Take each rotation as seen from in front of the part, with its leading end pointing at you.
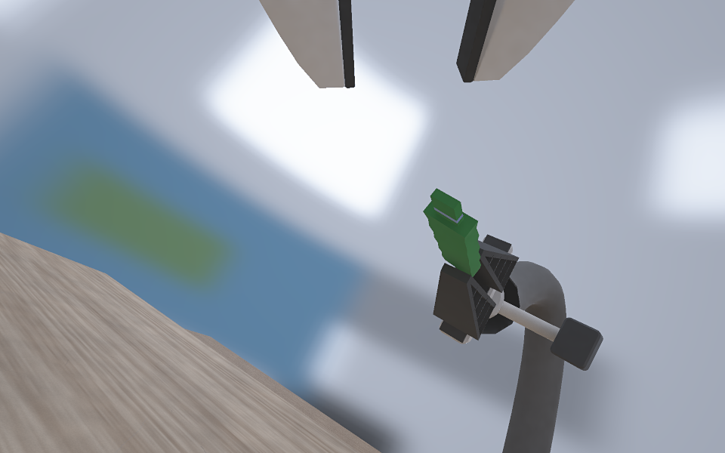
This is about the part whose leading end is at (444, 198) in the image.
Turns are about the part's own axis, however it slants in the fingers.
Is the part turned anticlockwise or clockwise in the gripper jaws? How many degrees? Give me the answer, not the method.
clockwise, 10°
